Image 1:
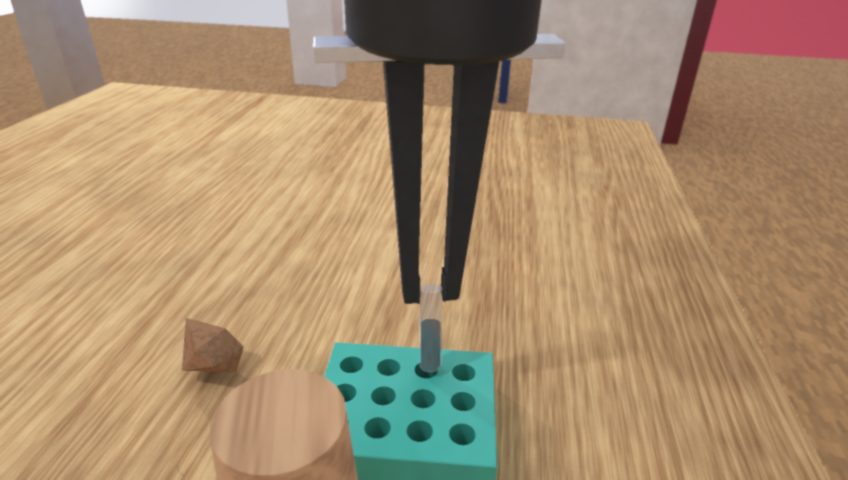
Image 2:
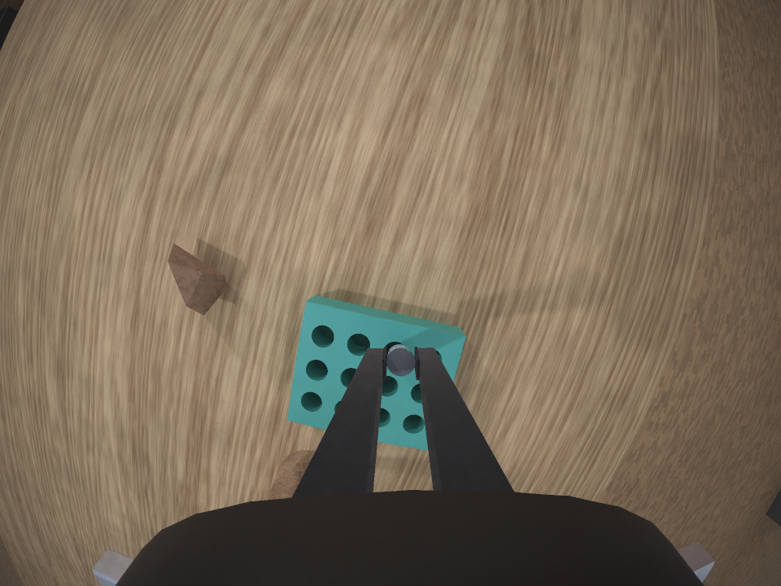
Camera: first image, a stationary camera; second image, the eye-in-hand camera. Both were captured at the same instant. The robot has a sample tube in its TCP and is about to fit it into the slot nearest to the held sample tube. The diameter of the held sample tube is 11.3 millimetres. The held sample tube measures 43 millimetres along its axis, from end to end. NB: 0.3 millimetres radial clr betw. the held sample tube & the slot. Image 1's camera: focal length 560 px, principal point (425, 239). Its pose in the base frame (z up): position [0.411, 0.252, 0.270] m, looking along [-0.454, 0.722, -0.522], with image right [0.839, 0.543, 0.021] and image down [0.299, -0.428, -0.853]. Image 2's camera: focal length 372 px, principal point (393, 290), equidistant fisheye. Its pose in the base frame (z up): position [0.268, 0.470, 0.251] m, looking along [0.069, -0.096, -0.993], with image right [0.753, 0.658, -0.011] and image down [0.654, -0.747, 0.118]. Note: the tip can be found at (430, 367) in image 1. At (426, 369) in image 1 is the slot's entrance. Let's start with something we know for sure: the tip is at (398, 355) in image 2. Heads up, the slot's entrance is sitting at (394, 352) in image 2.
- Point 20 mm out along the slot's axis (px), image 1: (426, 339)
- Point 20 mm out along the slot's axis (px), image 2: (394, 364)
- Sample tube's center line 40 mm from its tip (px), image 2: (400, 361)
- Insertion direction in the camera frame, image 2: [0.01, -0.12, 0.99]
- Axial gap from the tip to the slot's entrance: 2.3 mm
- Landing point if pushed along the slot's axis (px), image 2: (398, 353)
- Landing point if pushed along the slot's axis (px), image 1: (430, 370)
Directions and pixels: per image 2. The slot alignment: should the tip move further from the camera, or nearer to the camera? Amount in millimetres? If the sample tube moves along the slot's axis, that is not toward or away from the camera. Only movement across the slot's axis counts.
Nearer, 0.6 mm
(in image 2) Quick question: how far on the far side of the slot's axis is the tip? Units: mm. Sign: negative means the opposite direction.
+0.6
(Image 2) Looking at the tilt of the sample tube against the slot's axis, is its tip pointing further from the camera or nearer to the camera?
Further
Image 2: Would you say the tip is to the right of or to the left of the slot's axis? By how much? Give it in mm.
Right, 2.1 mm
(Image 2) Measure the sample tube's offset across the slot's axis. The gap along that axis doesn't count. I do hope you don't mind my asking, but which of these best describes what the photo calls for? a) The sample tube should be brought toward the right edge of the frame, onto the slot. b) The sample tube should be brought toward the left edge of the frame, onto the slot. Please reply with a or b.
b
